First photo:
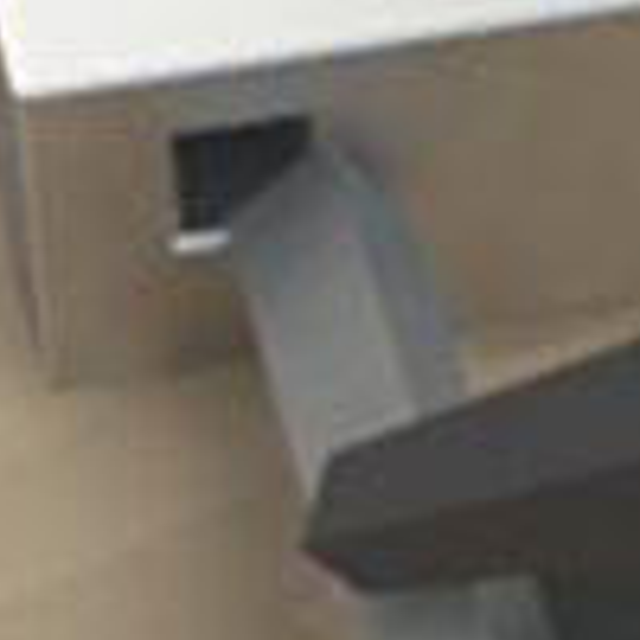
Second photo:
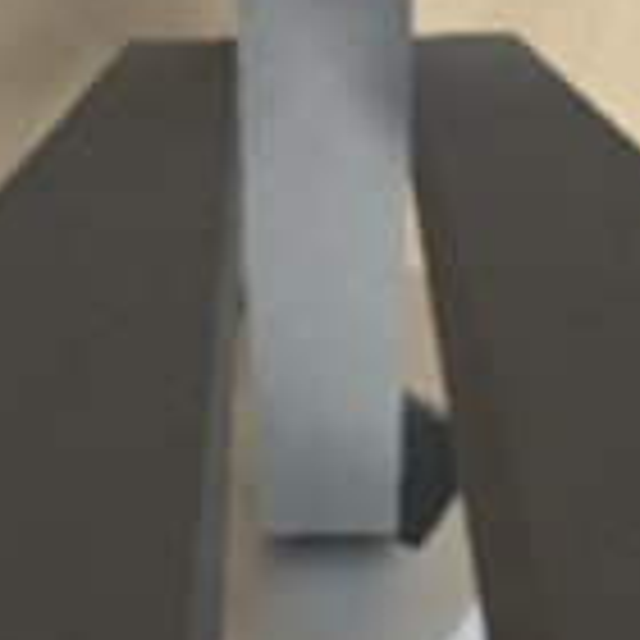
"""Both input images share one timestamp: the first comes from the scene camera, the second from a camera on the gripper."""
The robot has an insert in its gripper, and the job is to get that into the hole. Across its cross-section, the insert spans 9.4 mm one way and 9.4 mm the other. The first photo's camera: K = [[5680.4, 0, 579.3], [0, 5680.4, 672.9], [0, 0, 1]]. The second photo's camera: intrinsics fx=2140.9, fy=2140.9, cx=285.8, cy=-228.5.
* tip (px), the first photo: (316, 218)
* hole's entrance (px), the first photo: (246, 180)
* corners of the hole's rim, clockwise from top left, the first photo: (173, 138), (313, 117), (318, 221), (181, 243)
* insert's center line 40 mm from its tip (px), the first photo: (435, 587)
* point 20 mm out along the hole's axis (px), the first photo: (302, 374)
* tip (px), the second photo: (326, 471)
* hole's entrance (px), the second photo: (396, 459)
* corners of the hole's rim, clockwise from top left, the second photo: (377, 380), (490, 441), (416, 544), (301, 477)
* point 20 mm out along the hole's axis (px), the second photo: (382, 279)
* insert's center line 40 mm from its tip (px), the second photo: (324, 93)
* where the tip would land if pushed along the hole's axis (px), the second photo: (328, 486)
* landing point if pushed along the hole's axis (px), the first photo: (310, 201)

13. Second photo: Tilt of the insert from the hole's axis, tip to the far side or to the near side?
far side

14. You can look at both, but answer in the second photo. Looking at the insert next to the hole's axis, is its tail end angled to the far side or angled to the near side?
near side

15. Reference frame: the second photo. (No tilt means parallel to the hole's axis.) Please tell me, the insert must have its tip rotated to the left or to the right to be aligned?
To the right.

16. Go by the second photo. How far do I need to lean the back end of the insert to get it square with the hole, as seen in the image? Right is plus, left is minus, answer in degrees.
-3°

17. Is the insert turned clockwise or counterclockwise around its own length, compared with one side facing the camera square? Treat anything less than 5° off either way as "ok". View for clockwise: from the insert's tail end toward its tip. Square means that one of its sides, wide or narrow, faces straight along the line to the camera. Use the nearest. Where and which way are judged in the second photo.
ok

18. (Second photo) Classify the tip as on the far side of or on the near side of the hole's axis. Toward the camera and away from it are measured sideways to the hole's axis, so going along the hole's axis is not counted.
near side

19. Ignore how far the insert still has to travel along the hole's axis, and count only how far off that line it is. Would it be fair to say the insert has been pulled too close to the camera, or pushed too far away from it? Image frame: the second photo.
pulled
